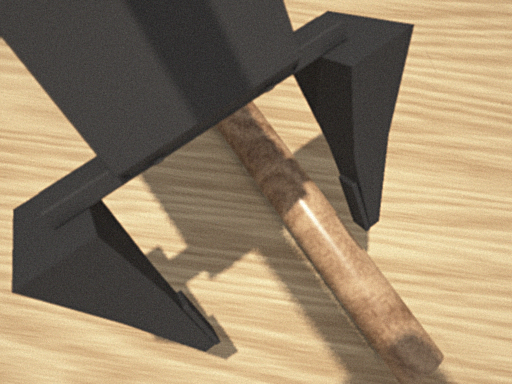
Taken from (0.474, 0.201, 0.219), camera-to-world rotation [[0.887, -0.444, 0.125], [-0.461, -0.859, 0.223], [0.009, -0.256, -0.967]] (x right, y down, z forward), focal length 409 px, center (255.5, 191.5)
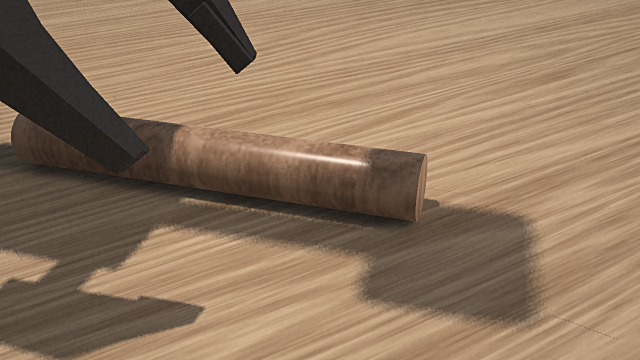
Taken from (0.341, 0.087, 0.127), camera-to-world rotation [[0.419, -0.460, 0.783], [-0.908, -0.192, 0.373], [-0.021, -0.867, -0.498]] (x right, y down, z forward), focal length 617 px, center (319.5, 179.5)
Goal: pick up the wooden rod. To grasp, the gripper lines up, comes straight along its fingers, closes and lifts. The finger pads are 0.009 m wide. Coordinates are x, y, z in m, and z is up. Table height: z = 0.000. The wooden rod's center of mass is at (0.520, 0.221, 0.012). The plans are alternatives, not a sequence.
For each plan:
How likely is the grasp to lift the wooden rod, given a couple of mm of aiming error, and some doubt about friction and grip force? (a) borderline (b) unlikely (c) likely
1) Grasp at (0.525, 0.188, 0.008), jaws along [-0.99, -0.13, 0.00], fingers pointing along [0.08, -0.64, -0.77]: c
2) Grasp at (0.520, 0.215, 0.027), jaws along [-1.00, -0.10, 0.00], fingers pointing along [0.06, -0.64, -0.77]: b
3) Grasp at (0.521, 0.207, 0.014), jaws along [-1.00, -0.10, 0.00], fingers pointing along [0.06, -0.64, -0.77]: c
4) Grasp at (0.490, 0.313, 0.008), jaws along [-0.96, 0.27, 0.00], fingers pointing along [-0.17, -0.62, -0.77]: b
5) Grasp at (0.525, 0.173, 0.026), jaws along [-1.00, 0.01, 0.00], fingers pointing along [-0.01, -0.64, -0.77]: b
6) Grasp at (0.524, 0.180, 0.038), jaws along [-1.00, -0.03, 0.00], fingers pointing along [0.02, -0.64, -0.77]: b
